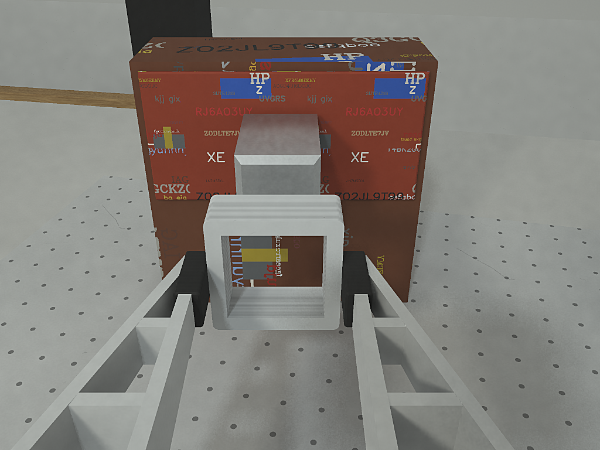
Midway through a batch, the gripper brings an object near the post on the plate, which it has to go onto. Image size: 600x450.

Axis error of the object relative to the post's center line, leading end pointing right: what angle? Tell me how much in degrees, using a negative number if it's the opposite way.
0

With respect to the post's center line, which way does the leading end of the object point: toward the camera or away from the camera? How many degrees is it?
0°

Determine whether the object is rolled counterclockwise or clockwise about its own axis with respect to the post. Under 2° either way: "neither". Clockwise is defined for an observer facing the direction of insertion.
neither

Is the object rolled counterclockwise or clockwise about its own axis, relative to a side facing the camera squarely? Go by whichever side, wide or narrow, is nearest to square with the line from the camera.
Counterclockwise

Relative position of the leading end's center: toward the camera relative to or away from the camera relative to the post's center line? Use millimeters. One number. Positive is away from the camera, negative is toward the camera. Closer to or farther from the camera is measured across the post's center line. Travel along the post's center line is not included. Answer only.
5.8

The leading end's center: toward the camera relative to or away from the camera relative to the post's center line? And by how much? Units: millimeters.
5.8 mm away

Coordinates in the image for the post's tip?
(278, 197)

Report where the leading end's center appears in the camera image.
(276, 249)

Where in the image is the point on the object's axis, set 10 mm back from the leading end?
(275, 270)

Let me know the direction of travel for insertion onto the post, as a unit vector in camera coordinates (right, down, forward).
[0.00, -0.51, 0.86]

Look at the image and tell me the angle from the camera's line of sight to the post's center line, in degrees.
28

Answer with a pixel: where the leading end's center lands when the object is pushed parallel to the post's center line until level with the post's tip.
(278, 214)
